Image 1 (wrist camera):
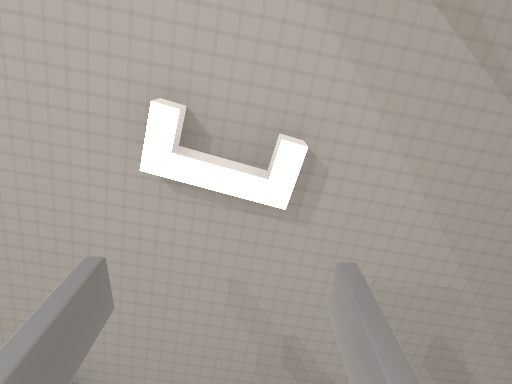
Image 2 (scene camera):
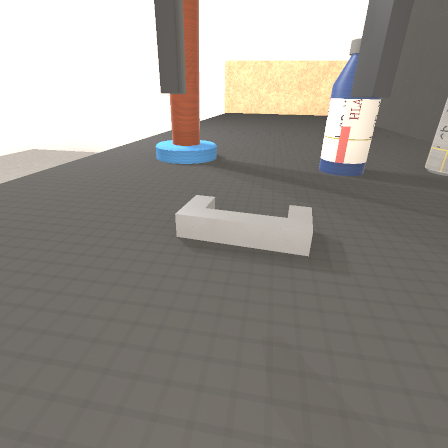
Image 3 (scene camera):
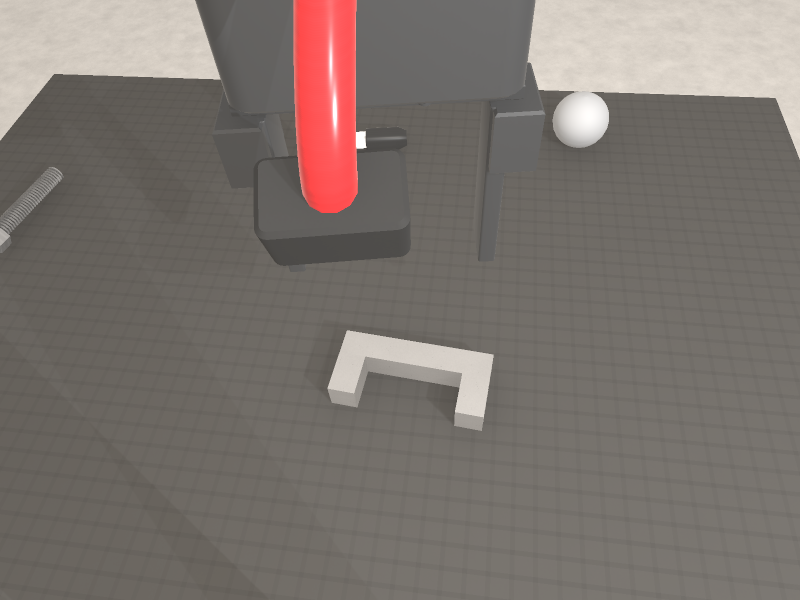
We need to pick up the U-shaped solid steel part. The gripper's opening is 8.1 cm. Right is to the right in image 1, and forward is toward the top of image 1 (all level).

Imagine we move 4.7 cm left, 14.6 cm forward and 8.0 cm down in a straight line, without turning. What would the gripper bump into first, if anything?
Nothing
